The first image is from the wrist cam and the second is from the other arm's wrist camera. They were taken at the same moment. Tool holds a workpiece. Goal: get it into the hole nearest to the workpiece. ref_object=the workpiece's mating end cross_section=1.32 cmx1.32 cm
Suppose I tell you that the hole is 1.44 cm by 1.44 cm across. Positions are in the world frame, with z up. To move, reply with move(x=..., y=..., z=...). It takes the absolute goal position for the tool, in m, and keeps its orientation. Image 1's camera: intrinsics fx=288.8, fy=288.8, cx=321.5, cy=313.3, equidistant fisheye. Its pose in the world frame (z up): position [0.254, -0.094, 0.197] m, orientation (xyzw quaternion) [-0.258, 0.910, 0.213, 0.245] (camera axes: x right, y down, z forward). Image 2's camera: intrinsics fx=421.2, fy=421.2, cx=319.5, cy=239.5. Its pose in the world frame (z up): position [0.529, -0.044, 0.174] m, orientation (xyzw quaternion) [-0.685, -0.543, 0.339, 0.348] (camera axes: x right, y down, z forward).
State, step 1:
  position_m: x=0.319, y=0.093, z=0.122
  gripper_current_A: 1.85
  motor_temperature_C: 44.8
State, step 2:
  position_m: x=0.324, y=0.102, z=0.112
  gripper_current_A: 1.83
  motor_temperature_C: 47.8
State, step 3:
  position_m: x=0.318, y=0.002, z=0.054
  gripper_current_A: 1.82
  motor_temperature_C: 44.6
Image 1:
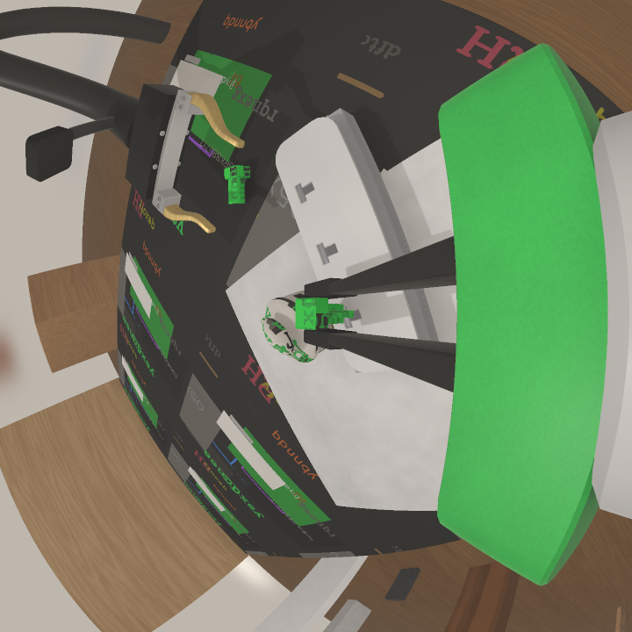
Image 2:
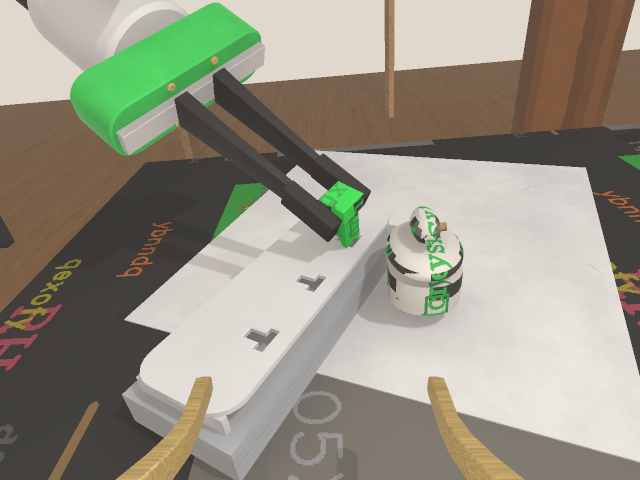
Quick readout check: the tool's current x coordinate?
0.318 m
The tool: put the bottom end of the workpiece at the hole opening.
move(x=0.315, y=0.004, z=0.051)
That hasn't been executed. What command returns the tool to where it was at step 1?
move(x=0.319, y=0.093, z=0.122)
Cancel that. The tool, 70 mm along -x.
move(x=0.248, y=0.002, z=0.054)
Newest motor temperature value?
44.6 C
